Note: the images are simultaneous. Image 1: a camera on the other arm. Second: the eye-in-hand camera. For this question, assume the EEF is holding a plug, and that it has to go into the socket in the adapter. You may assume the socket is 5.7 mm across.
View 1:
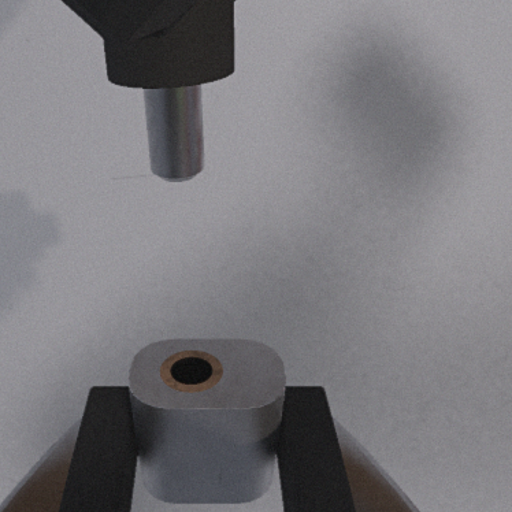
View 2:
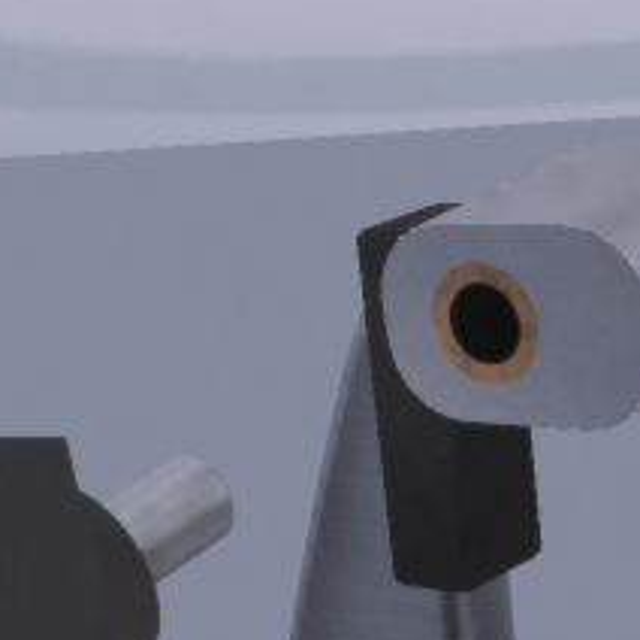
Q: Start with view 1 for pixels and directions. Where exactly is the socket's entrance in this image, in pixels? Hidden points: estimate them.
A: (191, 370)
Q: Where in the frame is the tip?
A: (178, 173)
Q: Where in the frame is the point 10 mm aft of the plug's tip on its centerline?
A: (171, 80)
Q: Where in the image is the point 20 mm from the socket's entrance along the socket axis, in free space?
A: (188, 235)
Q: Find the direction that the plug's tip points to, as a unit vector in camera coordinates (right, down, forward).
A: [0.03, 0.73, 0.68]
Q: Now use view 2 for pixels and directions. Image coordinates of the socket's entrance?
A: (484, 323)
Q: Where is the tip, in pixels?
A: (207, 492)
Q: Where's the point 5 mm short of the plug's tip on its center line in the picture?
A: (152, 529)
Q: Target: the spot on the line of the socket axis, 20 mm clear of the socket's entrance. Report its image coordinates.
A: (297, 426)
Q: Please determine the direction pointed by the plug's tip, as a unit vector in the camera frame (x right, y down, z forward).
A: [0.69, -0.46, 0.56]
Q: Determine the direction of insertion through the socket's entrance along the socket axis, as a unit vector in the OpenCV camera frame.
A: [0.69, -0.38, 0.61]
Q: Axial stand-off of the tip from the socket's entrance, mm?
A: 27.9 mm
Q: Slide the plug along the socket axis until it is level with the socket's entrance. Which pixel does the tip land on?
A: (477, 343)
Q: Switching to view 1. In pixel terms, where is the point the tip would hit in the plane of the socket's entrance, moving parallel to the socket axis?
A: (184, 377)
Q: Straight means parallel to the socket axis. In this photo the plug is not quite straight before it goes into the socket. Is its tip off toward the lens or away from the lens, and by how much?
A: Away from the lens, 5°
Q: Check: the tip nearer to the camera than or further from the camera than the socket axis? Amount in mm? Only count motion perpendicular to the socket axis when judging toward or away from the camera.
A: Nearer, 1.4 mm
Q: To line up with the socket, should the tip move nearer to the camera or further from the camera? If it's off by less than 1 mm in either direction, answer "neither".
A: Further
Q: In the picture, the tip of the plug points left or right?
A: right
